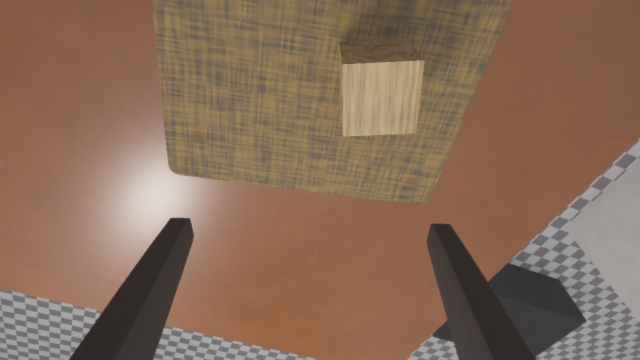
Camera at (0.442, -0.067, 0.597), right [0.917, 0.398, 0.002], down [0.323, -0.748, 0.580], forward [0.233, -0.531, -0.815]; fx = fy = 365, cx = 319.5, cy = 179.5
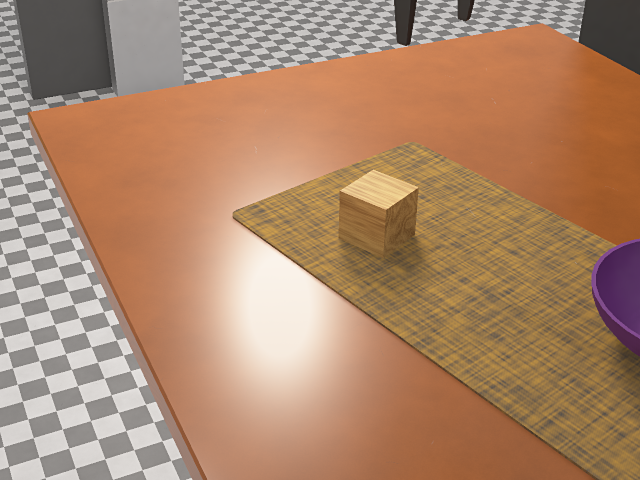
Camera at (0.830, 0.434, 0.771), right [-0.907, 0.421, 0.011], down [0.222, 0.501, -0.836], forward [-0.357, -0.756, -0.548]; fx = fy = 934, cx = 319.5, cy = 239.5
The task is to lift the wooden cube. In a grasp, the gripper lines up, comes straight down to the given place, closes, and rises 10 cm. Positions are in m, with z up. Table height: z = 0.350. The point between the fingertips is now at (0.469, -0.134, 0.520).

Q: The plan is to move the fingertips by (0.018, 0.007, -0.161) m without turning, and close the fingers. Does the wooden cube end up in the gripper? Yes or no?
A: No

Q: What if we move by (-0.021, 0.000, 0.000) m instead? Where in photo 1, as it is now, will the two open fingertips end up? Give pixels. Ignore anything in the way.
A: (115, 204) and (364, 210)

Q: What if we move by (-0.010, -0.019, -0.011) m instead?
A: (160, 232) and (364, 236)

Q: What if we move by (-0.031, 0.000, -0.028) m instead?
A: (121, 140) and (327, 146)

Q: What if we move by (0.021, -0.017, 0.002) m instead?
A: (245, 286) and (456, 290)

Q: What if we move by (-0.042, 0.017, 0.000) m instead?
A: (30, 124) and (321, 132)

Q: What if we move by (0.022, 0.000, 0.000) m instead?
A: (266, 248) and (491, 253)

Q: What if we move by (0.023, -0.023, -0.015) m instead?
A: (253, 261) and (437, 264)
